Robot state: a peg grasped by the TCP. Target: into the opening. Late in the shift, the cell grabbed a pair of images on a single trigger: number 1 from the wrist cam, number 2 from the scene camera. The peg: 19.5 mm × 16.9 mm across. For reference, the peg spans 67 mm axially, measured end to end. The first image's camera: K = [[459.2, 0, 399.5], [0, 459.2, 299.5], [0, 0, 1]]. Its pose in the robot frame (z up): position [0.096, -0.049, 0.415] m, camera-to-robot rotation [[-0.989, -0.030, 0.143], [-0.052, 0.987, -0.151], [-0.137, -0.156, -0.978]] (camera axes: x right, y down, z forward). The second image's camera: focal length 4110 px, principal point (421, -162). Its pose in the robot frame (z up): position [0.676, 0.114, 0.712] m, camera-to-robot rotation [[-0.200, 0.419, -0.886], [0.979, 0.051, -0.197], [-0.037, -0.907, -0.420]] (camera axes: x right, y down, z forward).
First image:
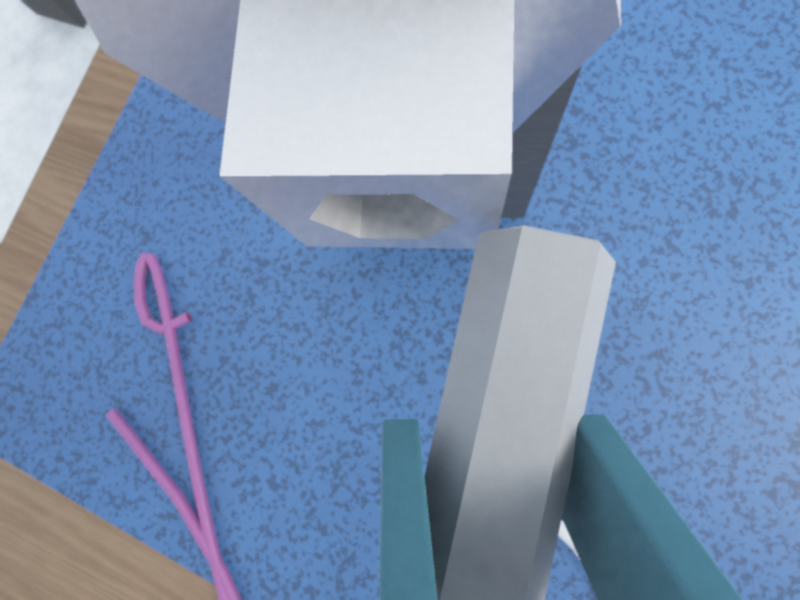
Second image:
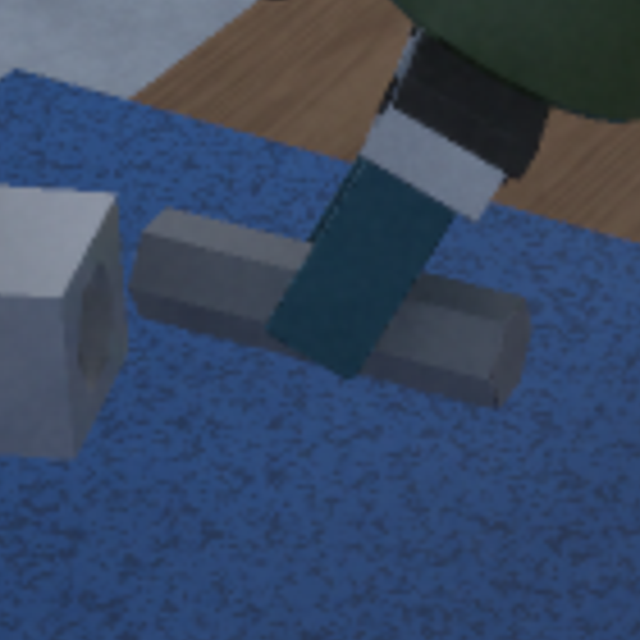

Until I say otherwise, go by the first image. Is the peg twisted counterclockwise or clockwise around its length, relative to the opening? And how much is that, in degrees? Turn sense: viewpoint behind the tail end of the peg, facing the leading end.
clockwise, 3°
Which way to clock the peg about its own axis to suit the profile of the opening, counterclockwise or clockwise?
counterclockwise
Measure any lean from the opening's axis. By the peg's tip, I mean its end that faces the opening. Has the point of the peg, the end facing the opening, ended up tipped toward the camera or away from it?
Toward the camera
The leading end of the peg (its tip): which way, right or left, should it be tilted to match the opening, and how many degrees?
Left, 11°
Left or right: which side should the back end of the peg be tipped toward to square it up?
Right
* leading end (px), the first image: (546, 245)
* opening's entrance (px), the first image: (382, 219)
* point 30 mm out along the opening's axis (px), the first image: (369, 427)
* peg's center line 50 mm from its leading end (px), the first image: (470, 595)
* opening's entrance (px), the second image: (95, 325)
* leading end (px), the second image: (151, 262)
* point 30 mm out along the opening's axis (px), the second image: (269, 338)
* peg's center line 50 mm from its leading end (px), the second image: (418, 330)
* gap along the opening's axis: 3.2 mm
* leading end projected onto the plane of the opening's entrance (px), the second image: (133, 260)
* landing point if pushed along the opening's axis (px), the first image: (546, 223)
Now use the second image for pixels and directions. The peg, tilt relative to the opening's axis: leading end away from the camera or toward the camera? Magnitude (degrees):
away, 7°
